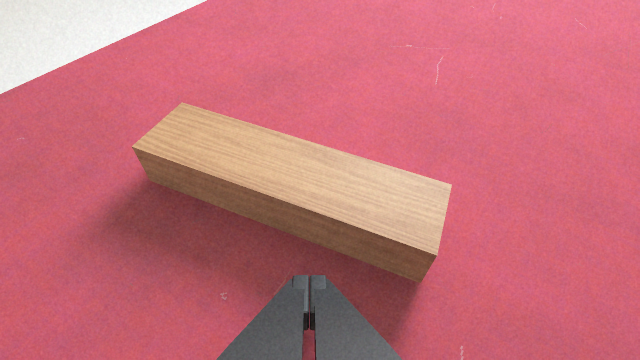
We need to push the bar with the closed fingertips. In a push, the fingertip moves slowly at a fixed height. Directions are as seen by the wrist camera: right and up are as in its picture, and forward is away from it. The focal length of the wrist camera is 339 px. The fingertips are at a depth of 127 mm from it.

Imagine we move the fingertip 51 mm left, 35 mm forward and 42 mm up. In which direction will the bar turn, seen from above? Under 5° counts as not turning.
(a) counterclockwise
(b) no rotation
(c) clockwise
c

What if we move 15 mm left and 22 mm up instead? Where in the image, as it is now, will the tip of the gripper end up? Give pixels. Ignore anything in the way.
(268, 223)
